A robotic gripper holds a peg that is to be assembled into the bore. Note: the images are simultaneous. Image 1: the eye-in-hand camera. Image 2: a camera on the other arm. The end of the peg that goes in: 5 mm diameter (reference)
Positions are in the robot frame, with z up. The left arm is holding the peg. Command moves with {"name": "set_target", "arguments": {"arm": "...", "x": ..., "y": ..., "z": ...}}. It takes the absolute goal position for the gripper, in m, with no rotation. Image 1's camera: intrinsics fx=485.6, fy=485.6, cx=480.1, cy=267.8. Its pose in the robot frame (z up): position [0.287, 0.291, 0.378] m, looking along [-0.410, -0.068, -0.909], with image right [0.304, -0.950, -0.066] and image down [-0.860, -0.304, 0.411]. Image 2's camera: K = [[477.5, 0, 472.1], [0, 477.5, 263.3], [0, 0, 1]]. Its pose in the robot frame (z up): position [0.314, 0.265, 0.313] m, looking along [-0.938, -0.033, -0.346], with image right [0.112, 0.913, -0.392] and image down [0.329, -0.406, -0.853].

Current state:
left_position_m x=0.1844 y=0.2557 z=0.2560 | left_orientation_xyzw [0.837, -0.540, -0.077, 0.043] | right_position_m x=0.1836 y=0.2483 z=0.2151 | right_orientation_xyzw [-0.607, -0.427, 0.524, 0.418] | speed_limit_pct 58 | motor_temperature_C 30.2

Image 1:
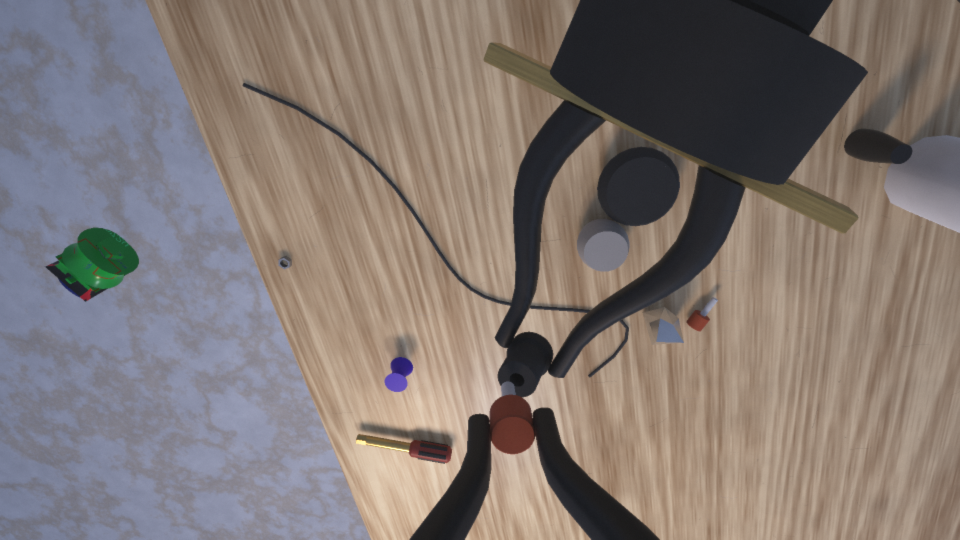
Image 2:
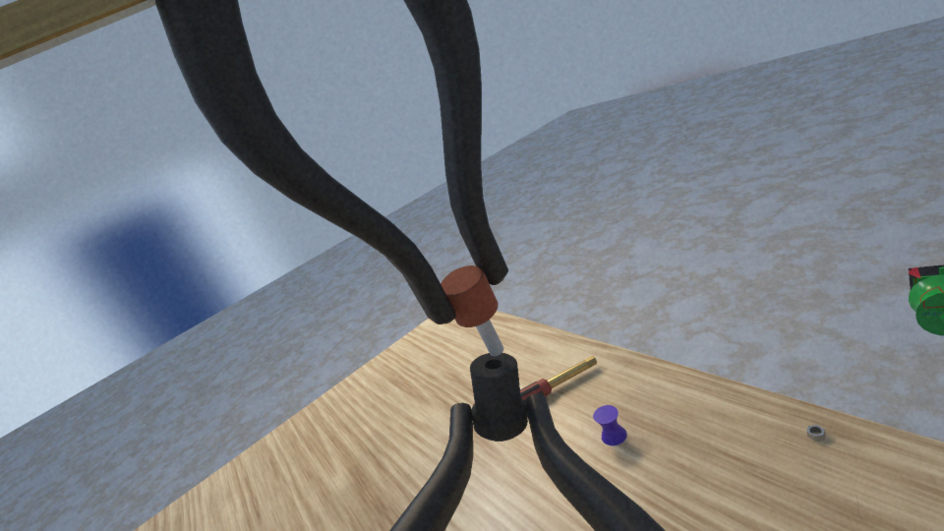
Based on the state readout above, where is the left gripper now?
x=0.1844 y=0.2557 z=0.2560
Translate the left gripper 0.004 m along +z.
{"name": "set_target", "arguments": {"arm": "left", "x": 0.1844, "y": 0.2557, "z": 0.2600}}
